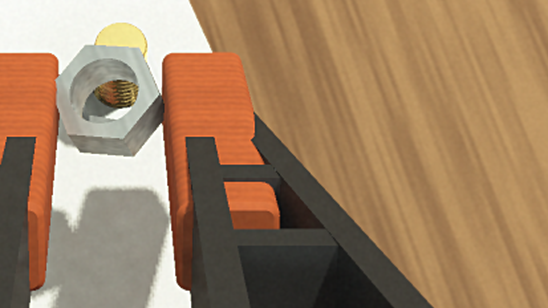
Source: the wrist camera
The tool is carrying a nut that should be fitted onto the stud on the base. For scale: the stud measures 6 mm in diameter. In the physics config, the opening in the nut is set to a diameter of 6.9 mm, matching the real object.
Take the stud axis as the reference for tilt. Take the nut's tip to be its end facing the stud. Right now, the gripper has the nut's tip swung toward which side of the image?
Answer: Right
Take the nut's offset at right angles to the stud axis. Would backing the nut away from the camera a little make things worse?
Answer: No
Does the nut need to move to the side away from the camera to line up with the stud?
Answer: Yes
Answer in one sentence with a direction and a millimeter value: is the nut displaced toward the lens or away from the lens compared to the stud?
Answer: It is displaced 12.4 mm toward the lens.
